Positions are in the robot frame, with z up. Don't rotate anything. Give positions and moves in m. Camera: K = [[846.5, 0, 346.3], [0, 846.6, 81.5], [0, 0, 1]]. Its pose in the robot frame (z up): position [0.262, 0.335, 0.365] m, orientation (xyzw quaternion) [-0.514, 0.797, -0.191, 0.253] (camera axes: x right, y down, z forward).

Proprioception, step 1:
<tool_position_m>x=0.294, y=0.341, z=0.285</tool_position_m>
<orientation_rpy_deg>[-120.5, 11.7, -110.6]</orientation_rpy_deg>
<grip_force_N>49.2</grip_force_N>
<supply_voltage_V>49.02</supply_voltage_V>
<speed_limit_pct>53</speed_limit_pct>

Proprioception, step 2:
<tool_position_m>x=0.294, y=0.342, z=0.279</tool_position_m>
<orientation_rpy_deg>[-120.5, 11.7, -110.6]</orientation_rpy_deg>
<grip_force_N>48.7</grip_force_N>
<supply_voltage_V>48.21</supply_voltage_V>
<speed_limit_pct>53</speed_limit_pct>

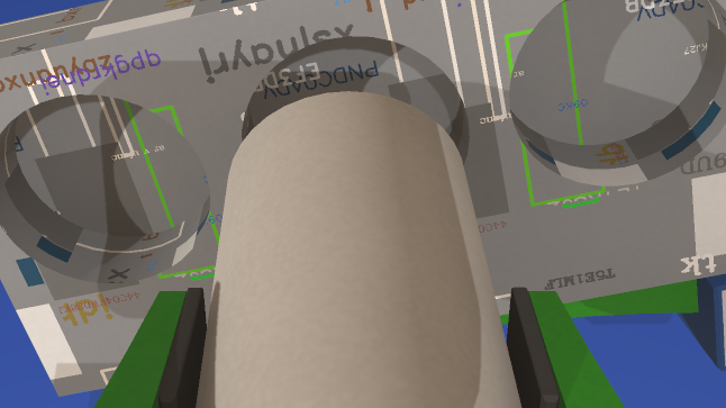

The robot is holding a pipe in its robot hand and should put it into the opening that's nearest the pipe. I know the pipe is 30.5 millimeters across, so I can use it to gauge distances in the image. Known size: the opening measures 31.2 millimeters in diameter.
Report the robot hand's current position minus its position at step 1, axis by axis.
x=0.000, y=0.001, z=-0.006
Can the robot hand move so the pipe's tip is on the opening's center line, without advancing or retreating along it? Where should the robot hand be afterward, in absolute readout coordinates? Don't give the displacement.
x=0.294, y=0.340, z=0.281
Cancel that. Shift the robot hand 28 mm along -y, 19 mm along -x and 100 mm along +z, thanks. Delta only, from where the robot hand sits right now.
x=-0.019, y=-0.028, z=0.100
